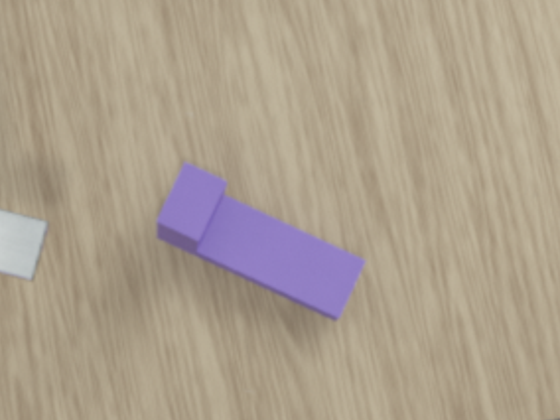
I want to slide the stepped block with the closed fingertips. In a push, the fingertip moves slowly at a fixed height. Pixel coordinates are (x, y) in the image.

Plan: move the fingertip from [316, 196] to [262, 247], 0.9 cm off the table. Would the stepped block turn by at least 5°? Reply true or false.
true
